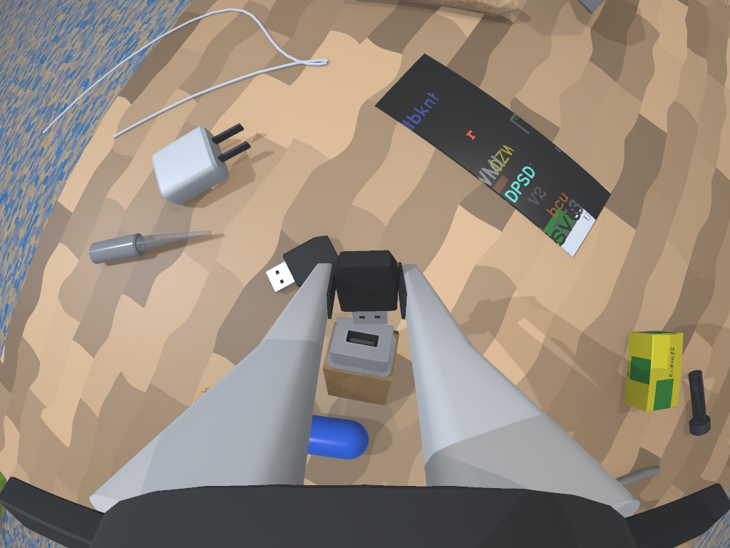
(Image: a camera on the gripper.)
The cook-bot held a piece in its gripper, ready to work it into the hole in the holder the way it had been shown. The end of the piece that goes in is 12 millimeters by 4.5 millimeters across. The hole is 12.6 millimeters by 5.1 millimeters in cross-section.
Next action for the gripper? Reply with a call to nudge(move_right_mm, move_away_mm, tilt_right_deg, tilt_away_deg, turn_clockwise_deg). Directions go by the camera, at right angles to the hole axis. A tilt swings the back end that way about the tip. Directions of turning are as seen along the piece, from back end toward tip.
nudge(-2.6, -0.7, 5, -1, 10)

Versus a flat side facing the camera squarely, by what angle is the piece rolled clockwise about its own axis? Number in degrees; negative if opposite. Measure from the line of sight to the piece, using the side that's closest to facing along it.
5

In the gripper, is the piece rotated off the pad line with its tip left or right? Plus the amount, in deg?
3° right
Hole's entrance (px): x=362, y=338
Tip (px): x=370, y=318
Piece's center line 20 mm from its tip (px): x=367, y=290
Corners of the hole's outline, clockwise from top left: x=348, y=330, x=379, y=335, x=376, y=347, x=345, y=341
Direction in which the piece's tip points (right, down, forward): [0.06, 0.56, 0.83]
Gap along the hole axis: 16.9 mm
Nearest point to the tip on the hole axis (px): x=363, y=320
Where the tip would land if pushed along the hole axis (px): x=369, y=337
